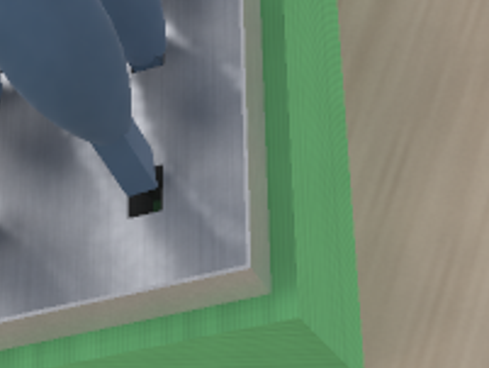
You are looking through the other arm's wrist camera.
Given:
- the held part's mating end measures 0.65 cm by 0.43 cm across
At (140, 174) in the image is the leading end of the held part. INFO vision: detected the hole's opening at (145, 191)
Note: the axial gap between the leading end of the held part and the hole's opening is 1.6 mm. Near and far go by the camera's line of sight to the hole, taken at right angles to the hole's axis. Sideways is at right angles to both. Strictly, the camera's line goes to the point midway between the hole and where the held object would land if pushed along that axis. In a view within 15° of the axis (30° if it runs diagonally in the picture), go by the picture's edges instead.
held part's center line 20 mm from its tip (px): (79, 79)
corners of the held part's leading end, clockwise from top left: (123, 160), (153, 151), (157, 188), (127, 197)
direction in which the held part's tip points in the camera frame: [0.27, 0.45, 0.85]
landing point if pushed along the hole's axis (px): (145, 180)
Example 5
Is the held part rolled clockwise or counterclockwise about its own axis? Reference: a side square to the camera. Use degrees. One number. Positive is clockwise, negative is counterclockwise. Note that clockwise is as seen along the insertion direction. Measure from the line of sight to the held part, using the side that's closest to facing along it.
20
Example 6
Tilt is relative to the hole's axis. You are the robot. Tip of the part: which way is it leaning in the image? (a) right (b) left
b
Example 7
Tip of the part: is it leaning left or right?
Left.
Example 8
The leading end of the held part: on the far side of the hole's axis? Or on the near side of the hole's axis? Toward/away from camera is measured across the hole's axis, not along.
far side
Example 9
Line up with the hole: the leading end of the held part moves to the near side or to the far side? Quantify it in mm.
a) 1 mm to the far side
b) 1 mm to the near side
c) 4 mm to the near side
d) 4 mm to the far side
b
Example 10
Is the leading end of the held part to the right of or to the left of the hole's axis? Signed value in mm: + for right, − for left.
1
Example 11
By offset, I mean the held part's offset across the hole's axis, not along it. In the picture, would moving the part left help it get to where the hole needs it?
Yes
